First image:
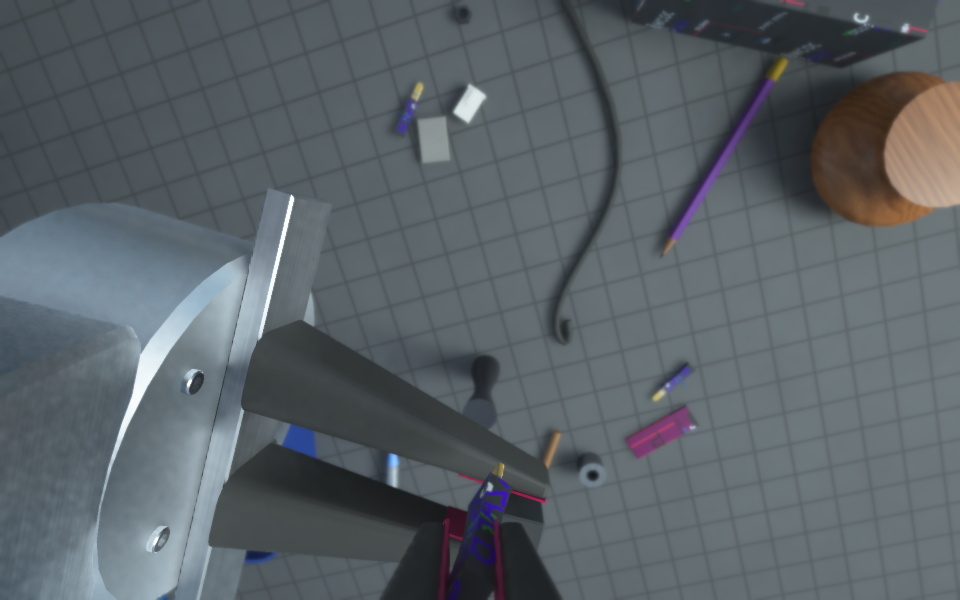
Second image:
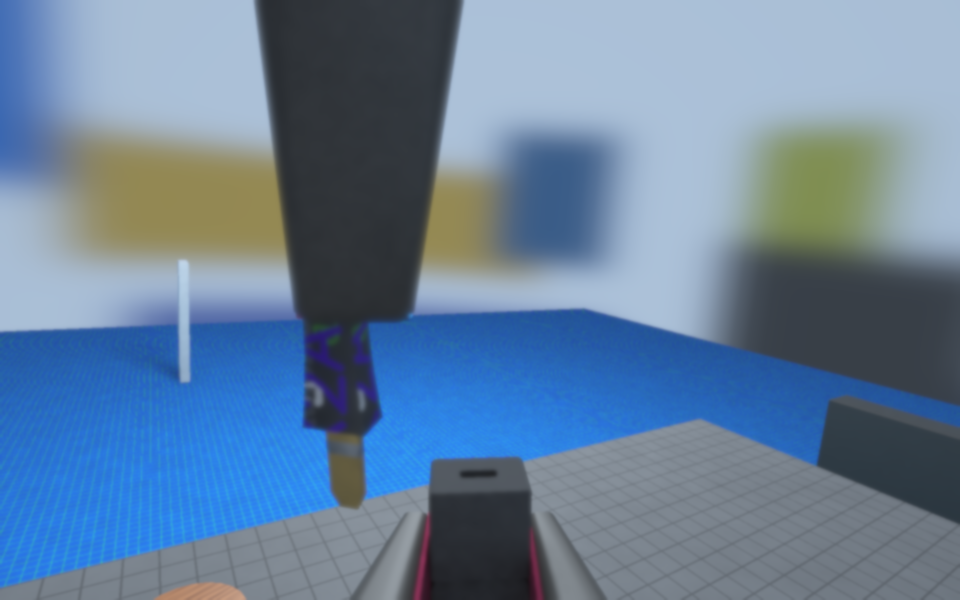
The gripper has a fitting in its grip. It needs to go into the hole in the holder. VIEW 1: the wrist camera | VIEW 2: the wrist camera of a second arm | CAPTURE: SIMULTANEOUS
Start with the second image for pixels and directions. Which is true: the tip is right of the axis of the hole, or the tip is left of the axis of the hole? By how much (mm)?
left, 17 mm

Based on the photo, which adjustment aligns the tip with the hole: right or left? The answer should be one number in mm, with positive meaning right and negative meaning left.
17

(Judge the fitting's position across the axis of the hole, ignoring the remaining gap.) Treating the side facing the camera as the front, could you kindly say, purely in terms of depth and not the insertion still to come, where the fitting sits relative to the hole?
In front of it

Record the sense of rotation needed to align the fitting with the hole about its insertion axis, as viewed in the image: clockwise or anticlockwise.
anticlockwise

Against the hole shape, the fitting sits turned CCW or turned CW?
CW

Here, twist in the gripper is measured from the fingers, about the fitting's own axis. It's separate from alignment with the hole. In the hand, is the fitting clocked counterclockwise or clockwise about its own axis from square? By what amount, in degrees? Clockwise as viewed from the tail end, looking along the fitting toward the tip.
clockwise, 31 deg

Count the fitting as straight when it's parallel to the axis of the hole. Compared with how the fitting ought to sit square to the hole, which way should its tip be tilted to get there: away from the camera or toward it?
Toward it

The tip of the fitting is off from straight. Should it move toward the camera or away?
toward
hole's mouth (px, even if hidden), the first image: (513, 548)
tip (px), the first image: (497, 468)
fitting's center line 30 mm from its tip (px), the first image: (474, 560)
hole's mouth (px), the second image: (478, 473)
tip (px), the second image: (349, 506)
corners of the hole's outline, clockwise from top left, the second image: (459, 470), (496, 469), (497, 476), (460, 477)
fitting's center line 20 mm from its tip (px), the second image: (338, 353)
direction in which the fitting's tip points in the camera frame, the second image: [0.00, 0.96, 0.26]
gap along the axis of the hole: 0 mm
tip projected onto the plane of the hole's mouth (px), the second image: (349, 507)
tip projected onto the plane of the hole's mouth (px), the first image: (497, 467)

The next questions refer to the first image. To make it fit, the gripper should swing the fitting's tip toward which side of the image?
Left

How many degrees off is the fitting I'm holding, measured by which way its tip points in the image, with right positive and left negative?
5°
